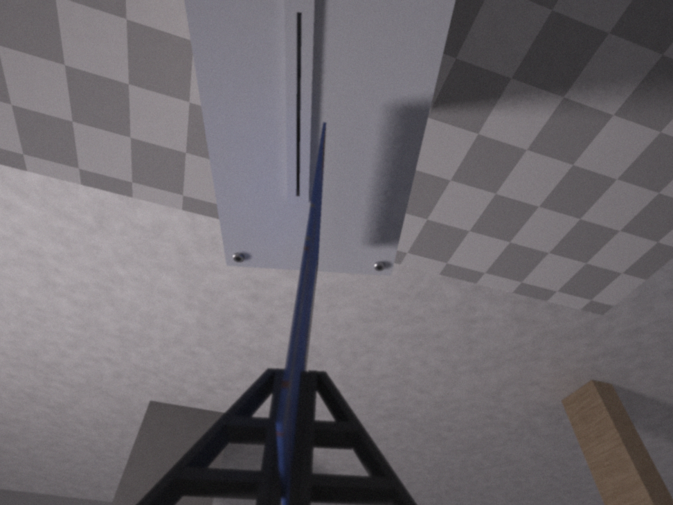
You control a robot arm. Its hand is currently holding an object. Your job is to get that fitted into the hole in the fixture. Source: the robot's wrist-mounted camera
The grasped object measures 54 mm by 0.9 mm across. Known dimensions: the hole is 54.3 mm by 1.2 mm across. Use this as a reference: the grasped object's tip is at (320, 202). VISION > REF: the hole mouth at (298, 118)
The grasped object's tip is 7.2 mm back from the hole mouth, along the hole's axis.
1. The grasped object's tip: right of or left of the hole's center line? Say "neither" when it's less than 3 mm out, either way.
Right

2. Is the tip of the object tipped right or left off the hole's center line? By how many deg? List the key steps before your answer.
Tip at (320, 202)
50 mm back along its center line: (305, 326)
If it were straight, that would be at (311, 326)
The difference has a component of 6.5 px left
At about 4.28 px/mm, that's 6.5 / 4.28 = 1.5 mm
Its tail end leans asin(1.5 / 50) = 2° that way, so its tip points right
Answer: Right, 2°

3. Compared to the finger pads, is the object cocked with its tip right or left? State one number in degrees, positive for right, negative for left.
2

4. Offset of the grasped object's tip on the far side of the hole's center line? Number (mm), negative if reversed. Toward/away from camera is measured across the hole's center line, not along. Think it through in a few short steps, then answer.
Tip at (320, 202), hole at (298, 118)
Gap along the axis ≈ 7.2 mm
Pushed straight in, it lands at (321, 190)
Its miss has a component of 67.5 px away from the camera
Scale that way ≈ 2.88 px/mm
Offset = 67.5 / 2.88 = 23.4 mm
Answer: 23.4
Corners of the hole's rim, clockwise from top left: (296, 17), (301, 17), (299, 193), (296, 193)
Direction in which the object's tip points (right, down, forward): [0.06, -0.69, 0.72]
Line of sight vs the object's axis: 35°
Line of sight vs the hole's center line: 24°
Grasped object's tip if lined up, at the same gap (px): (296, 129)
